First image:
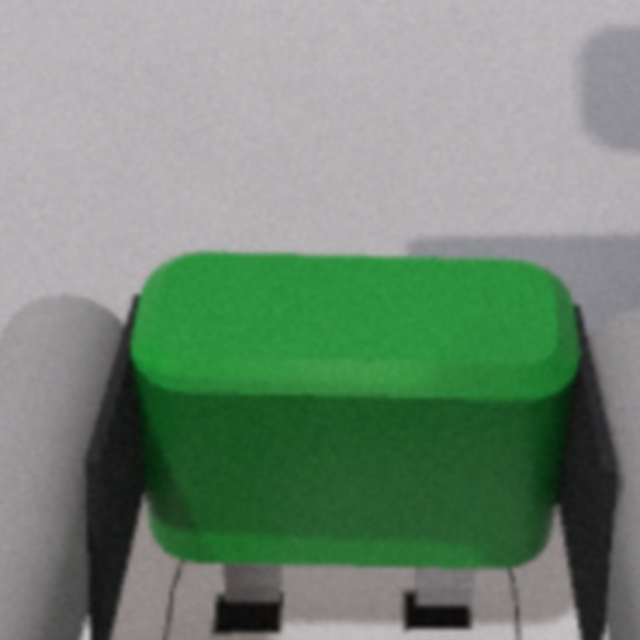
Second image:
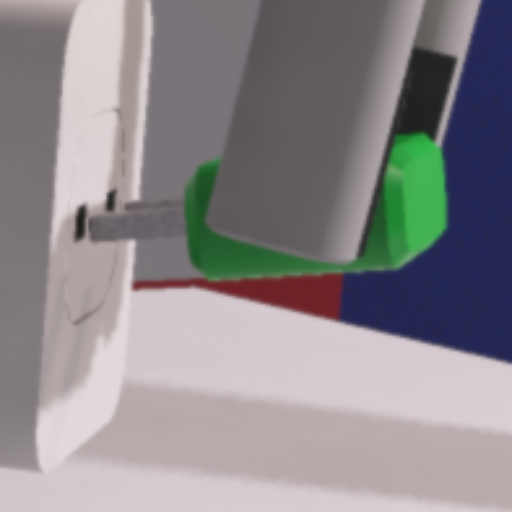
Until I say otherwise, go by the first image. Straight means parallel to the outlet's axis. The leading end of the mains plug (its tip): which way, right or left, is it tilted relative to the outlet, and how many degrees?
Left, 2.2°
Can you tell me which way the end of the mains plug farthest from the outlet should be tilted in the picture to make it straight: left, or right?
Left
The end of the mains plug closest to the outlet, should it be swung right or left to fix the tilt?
It should be swung right.
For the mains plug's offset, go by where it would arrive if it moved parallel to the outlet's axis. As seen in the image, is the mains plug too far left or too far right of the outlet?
Too far right
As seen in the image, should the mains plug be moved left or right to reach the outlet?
Left
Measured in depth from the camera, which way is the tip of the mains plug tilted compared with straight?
Away from the camera
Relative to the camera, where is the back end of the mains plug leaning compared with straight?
Toward the camera
